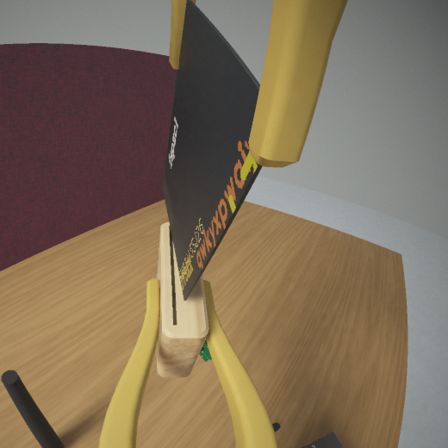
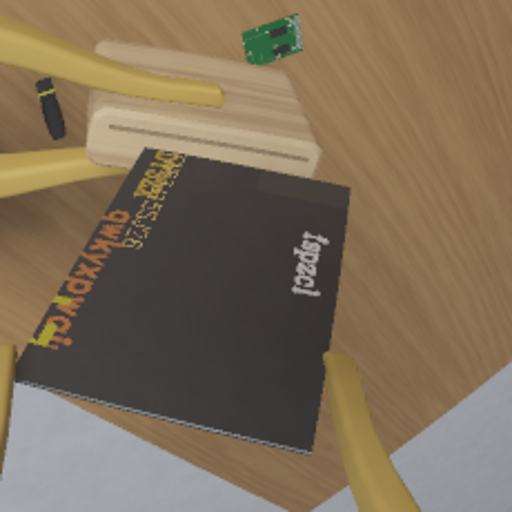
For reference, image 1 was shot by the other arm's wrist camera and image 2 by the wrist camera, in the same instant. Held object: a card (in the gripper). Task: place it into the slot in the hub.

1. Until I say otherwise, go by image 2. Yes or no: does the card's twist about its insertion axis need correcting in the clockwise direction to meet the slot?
Yes
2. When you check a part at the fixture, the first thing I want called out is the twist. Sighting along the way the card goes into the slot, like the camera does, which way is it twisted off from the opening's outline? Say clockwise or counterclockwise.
counterclockwise
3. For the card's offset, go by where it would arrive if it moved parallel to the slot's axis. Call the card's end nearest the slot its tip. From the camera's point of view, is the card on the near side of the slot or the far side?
The far side.
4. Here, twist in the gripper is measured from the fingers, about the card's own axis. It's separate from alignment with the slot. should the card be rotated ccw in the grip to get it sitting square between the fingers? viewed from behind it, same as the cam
no
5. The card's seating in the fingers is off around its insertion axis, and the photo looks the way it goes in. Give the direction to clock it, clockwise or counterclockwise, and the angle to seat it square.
clockwise, 2°
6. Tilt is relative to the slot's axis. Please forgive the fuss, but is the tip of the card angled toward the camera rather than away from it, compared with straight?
No
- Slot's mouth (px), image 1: (172, 268)
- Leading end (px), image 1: (173, 239)
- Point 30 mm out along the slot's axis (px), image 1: (179, 213)
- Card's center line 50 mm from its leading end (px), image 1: (193, 155)
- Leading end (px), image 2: (246, 167)
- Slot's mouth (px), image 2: (211, 142)
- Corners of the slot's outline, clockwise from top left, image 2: (113, 124), (306, 157), (304, 161), (112, 129)
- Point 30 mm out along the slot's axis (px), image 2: (225, 209)
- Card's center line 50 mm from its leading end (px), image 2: (203, 286)
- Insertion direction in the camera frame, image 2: [0.00, -0.69, 0.73]
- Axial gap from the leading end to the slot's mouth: 10 mm
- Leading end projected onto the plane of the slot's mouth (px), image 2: (241, 147)
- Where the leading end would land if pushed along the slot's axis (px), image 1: (171, 254)
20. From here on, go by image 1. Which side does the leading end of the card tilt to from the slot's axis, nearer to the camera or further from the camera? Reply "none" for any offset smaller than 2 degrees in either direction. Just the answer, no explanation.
Further
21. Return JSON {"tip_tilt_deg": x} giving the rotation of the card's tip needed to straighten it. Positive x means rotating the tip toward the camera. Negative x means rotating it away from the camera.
{"tip_tilt_deg": 18}
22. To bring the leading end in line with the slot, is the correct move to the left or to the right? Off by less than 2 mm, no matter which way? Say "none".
none
